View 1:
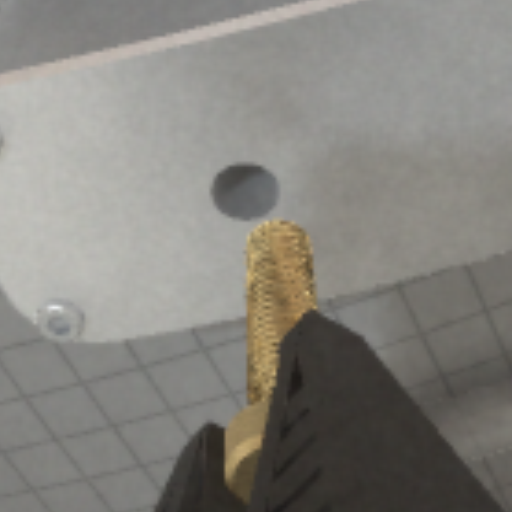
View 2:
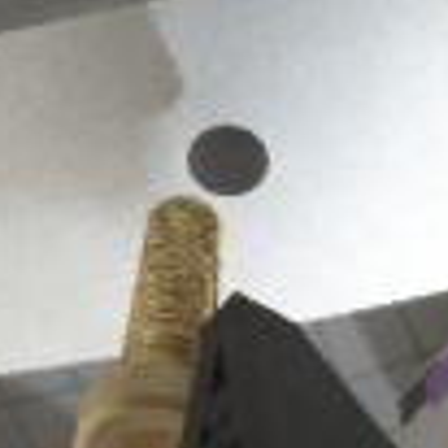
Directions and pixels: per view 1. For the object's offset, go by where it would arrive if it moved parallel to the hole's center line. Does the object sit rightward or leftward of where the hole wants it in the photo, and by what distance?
Rightward, 2.9 mm

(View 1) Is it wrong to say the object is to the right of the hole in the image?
No

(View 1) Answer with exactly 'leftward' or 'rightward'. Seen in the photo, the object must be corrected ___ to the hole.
leftward

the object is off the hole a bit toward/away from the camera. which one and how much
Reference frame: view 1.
toward, 0.8 mm
